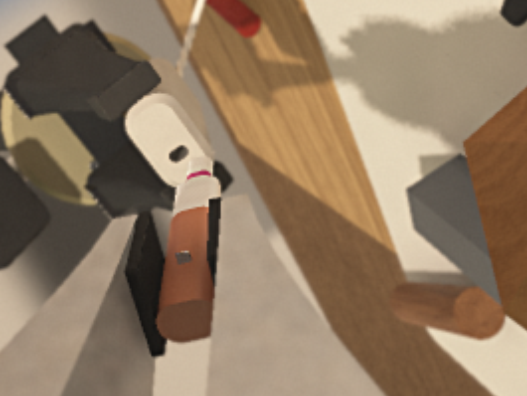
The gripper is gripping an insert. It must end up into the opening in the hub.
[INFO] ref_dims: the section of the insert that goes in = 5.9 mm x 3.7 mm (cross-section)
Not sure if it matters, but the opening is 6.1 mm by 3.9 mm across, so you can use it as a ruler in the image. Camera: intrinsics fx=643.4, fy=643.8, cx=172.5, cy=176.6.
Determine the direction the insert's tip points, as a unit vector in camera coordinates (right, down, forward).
[0.07, -0.42, 0.91]
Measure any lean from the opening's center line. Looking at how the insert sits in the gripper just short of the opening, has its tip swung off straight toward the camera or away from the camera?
Its tip has swung 4° toward the camera.
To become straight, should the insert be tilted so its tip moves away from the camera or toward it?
It should be tilted so its tip moves away from the camera.
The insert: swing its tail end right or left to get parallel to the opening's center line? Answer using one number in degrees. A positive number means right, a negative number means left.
6
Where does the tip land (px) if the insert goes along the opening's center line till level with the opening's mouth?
(193, 127)
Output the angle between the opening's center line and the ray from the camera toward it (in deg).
18 degrees
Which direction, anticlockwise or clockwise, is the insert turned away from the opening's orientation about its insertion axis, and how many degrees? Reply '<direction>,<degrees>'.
clockwise,18
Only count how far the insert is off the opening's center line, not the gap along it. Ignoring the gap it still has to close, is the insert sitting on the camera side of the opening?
Yes
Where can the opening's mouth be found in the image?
(178, 154)
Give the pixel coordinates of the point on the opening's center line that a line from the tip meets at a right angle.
(182, 190)
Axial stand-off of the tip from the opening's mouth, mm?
29 mm
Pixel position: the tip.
(200, 160)
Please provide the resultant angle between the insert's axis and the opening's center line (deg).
7 degrees
